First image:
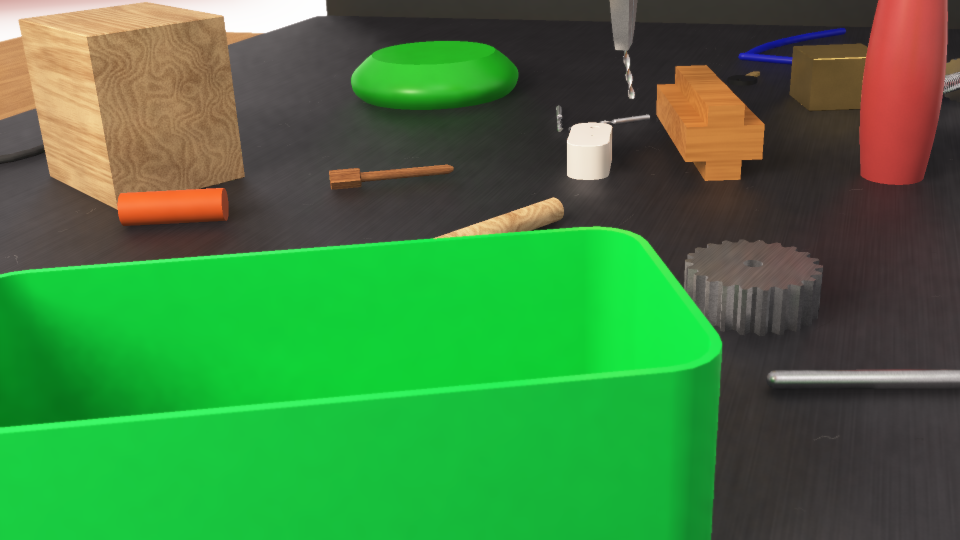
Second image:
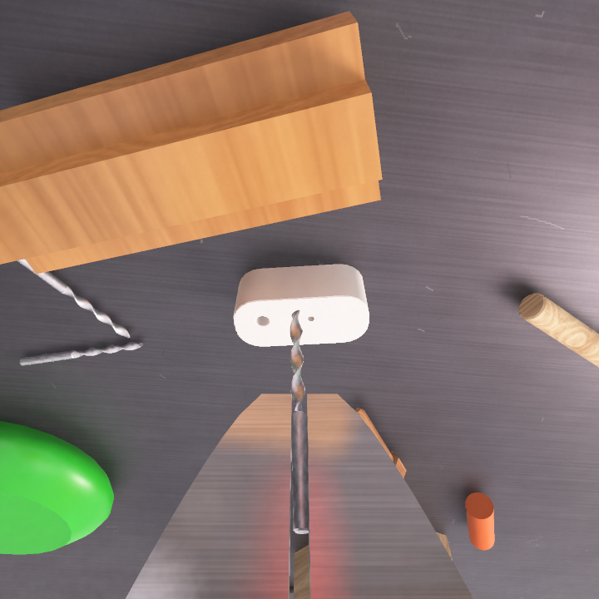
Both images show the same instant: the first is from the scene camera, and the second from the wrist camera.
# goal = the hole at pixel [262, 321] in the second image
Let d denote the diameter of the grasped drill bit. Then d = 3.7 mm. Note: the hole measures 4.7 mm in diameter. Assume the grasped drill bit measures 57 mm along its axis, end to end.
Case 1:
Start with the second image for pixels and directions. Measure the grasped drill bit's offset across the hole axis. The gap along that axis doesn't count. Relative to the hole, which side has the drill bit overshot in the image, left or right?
Right

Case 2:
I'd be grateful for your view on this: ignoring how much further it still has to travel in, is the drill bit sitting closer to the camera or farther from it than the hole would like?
closer

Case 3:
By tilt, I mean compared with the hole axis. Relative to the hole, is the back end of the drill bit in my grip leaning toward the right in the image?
Yes

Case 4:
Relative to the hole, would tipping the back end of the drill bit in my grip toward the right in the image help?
No

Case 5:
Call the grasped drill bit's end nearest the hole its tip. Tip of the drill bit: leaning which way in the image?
Left

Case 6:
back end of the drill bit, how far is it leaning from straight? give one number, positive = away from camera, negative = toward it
+8°

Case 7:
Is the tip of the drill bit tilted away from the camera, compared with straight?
No
